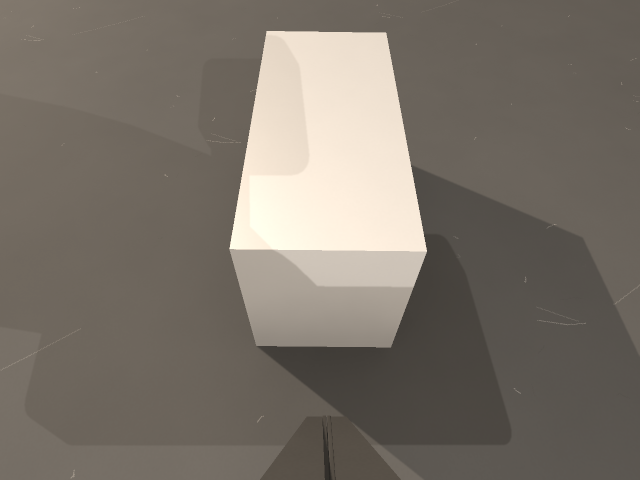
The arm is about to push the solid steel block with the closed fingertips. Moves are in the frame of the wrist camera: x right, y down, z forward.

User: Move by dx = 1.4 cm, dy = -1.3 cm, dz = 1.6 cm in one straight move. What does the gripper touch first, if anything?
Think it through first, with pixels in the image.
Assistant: Path of the gripper's tip: (326, 421) to (367, 361)
Height above the table: 1.7 cm to 1.2 cm
Nothing is in the way.
Answer: Nothing
